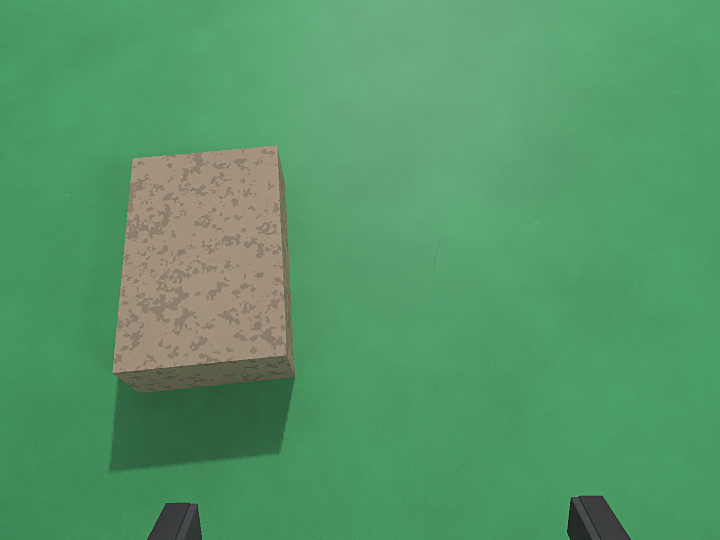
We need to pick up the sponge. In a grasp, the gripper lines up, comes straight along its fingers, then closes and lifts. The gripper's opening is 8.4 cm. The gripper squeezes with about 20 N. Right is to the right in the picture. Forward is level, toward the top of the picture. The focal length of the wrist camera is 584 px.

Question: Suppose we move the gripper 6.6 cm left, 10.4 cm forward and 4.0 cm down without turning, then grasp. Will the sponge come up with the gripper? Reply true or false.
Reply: false

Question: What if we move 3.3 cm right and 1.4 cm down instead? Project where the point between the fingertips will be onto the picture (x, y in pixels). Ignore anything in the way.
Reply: [516, 521]

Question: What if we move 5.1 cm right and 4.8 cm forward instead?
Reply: [572, 320]
